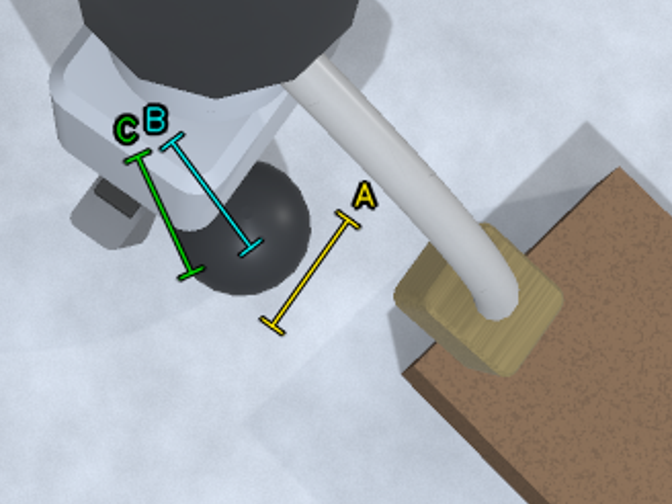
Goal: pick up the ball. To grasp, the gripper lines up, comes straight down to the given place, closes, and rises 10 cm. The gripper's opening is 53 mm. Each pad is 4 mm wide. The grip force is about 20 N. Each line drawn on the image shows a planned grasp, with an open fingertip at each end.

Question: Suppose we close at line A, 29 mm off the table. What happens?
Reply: The fingers miss it, and close on air.
